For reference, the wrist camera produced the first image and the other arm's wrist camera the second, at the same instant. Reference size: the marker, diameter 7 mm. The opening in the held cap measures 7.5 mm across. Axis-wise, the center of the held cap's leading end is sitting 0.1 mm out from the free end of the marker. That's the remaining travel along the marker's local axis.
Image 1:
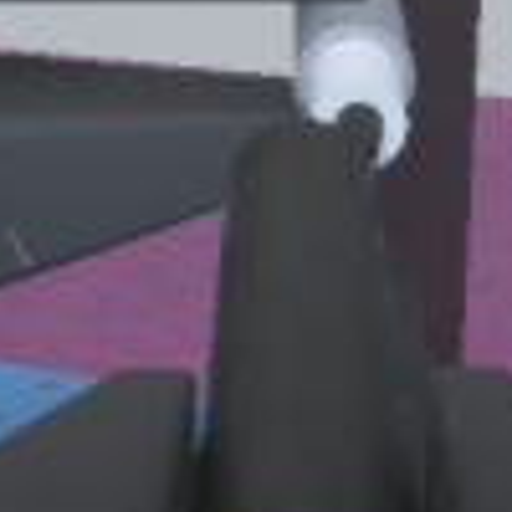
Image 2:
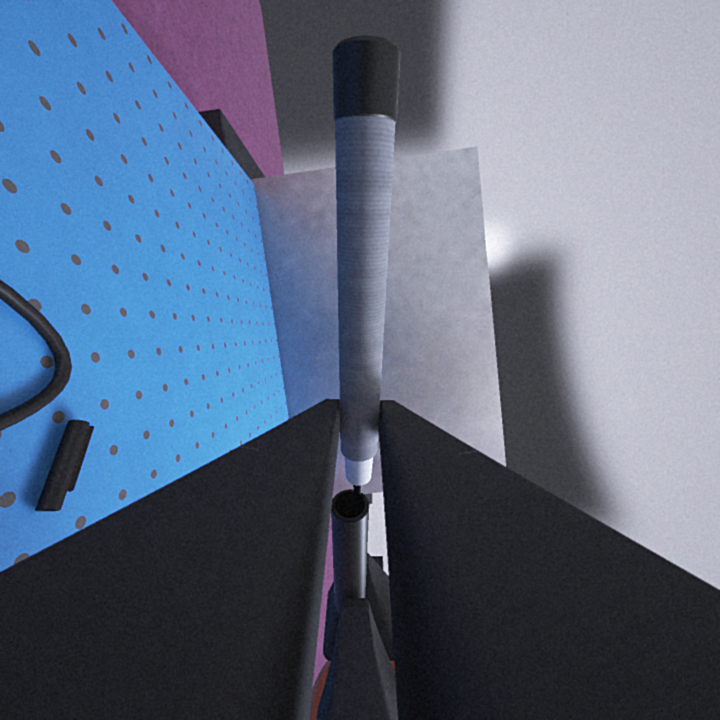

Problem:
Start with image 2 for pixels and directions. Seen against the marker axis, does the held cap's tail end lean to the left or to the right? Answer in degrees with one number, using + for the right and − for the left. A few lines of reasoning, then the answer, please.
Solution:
Leading end at (350, 504)
30 mm back along its center line: (349, 573)
If it were straight, that would be at (349, 573)
The difference has a component of 0.0 px to the right
At about 3.43 px/mm, that's 0.0 / 3.43 = 0.0 mm
Its tail end leans asin(0.0 / 30) = 0° that way
Answer: 0
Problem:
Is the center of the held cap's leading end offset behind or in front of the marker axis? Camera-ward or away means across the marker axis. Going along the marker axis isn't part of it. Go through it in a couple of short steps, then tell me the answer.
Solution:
Image 2: leading end at (350, 504), marker at (358, 491)
Image 1: leading end at (302, 186), marker at (362, 157)
Let g be the gap along the axis, d the offset away from image 2's camera, and s the offset to the right in image 2
s ≈ -2.0 mm
In image 2 it looks 3.0 mm out along the axis: 0.64 g - 0.77 d - 0.01 s = 3.0
In image 1 it looks -4.0 mm across the axis (right is positive): 0.99 d + 0.12 s = -4.0
Solving: g = 0.1 mm, d = -3.8 mm
Answer: In front
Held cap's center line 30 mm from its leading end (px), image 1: (304, 430)
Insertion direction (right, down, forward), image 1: [0.02, -0.38, 0.93]
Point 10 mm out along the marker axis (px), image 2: (357, 516)
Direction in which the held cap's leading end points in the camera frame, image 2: [0.02, -0.89, -0.46]
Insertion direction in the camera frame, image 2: [0.02, -0.89, -0.46]
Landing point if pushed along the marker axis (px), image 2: (350, 503)
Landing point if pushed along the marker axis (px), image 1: (302, 185)
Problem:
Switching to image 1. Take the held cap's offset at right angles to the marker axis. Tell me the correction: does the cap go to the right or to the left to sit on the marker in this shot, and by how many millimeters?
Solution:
To the right, 3.9 millimeters
